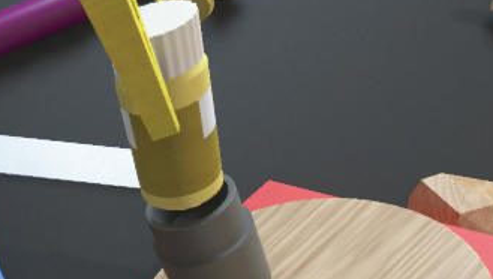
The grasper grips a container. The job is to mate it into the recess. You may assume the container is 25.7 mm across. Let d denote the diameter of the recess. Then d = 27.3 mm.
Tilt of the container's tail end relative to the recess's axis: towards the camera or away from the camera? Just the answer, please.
Towards
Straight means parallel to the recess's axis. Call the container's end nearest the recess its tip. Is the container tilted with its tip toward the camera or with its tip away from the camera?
It's tilted 3.7° with its tip away from the camera.
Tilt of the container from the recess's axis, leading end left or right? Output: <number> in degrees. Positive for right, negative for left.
-9.0
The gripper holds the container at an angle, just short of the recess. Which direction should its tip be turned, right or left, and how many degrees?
Right, 9.0 degrees
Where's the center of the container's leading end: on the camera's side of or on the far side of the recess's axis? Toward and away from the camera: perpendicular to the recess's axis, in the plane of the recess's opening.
Camera's side
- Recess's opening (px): (188, 199)
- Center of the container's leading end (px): (182, 189)
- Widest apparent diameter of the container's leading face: 69 px
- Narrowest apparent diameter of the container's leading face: 39 px
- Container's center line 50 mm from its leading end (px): (153, 38)
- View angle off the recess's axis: 56.8°
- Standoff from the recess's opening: 10 mm
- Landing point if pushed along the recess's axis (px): (191, 211)
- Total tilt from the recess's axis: 9.7°
